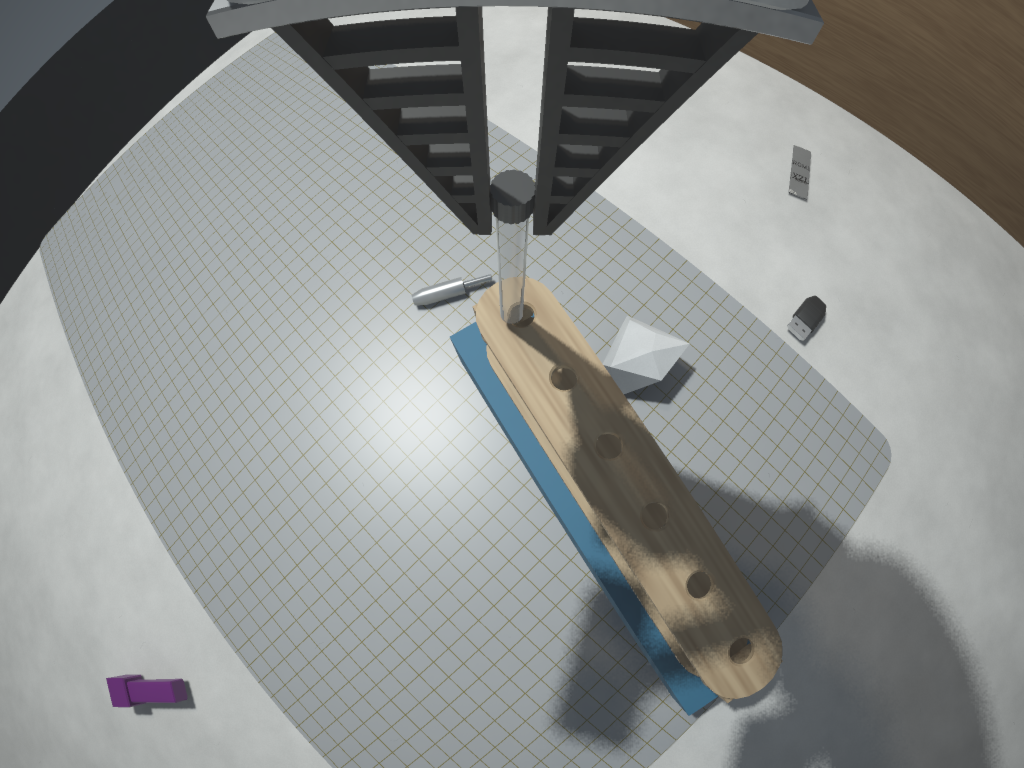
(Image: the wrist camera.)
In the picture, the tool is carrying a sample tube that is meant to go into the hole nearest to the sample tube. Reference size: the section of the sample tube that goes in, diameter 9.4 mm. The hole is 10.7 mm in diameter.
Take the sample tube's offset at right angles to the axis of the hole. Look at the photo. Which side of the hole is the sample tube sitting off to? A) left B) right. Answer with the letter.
A
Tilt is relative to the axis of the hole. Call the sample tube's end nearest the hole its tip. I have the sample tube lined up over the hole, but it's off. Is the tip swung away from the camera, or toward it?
Away from the camera.
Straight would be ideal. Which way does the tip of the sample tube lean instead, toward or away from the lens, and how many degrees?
Away from the lens, 5°
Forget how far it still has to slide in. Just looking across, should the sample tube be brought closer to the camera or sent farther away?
farther away
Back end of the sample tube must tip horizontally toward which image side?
Left
